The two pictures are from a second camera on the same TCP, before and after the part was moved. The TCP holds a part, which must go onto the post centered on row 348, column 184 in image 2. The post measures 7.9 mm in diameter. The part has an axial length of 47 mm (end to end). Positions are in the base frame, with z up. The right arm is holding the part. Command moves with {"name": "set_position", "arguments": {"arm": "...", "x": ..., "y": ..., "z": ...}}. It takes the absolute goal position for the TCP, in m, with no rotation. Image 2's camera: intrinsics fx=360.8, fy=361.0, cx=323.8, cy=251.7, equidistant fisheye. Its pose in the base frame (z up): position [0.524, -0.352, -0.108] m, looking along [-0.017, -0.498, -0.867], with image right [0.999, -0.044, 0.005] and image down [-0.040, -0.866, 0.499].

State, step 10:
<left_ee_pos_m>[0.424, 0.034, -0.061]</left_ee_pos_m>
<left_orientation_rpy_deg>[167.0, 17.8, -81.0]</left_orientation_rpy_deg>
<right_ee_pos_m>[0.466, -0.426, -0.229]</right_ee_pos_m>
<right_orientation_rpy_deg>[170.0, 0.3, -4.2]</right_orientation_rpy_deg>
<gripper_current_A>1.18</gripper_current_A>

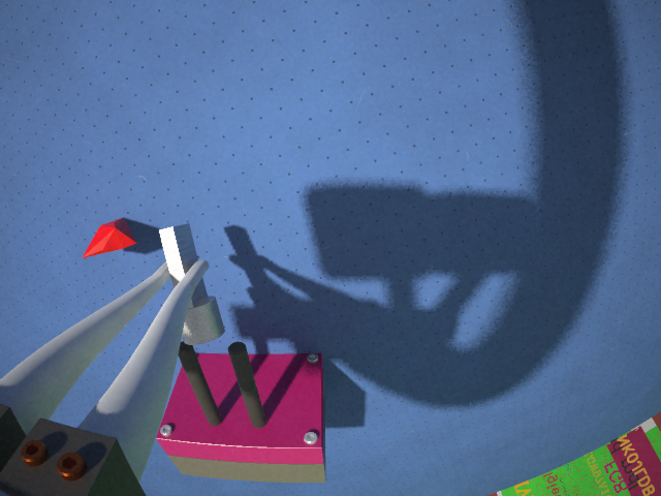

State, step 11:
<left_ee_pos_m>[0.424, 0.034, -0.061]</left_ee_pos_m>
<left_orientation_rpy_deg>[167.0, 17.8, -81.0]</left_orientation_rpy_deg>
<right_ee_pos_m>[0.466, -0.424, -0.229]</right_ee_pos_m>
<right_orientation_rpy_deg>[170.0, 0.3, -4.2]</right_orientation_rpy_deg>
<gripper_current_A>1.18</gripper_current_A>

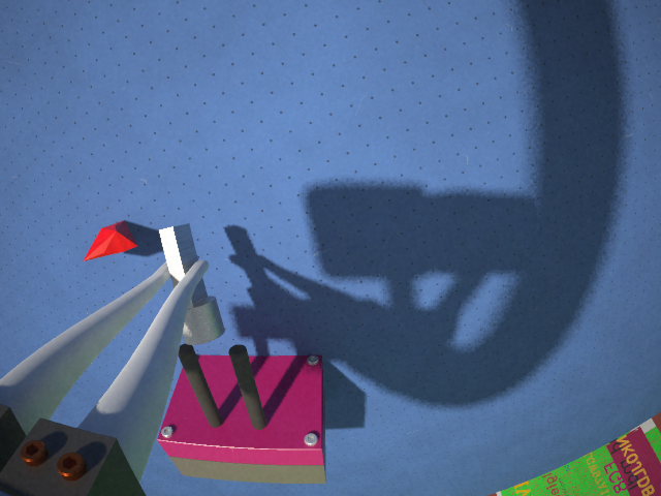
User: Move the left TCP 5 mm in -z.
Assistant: {"name": "set_position", "arguments": {"arm": "left", "x": 0.424, "y": 0.034, "z": -0.066}}
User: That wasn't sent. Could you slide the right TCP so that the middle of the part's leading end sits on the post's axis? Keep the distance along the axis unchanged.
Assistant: {"name": "set_position", "arguments": {"arm": "right", "x": 0.454, "y": -0.424, "z": -0.229}}
